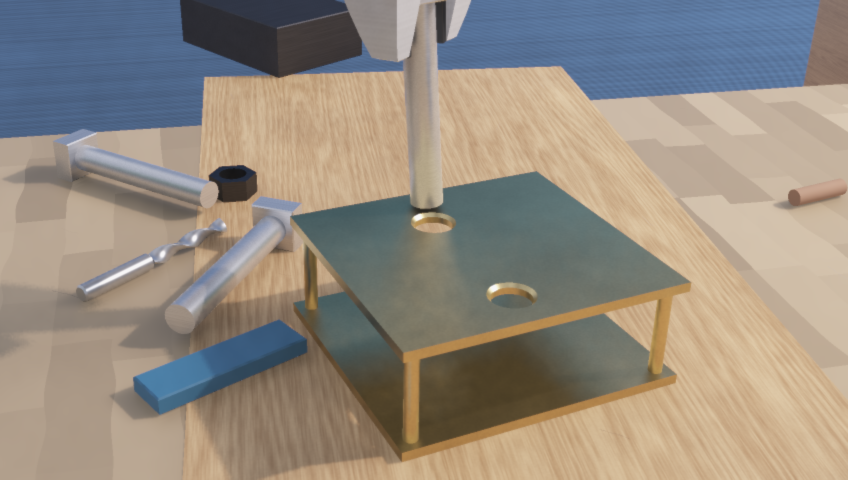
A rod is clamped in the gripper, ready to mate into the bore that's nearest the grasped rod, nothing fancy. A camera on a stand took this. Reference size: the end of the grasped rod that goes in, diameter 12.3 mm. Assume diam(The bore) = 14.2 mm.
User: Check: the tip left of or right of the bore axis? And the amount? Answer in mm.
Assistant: Left, 2.7 mm
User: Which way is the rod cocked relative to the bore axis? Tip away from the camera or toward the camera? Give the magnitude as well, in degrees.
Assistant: 0°
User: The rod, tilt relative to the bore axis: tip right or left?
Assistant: Right
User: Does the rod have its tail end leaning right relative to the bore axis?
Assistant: No
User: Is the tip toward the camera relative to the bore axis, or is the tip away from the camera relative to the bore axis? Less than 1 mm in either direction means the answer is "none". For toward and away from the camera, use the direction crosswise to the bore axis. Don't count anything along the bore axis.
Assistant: Away
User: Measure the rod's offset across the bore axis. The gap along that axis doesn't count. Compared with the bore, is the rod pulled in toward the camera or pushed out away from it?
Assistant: Pushed out
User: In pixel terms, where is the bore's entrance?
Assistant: x=433, y=222
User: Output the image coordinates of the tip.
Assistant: x=426, y=201
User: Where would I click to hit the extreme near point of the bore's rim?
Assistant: x=433, y=231
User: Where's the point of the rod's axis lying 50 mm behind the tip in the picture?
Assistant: x=420, y=74
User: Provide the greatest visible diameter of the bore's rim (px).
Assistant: 39 px
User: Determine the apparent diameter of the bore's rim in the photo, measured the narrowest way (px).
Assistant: 17 px
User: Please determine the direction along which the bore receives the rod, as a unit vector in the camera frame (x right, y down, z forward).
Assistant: [-0.02, 0.89, 0.46]
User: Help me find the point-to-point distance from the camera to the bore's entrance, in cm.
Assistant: 39.5 cm
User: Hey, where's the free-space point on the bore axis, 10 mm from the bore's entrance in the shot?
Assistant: x=434, y=197
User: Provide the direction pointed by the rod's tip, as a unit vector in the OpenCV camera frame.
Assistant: [0.04, 0.89, 0.46]
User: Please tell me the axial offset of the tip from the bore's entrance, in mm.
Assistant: 1.7 mm
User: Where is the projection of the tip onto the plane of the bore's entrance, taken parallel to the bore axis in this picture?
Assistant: x=426, y=205
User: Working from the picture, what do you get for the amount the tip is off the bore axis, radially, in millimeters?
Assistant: 14.4 mm
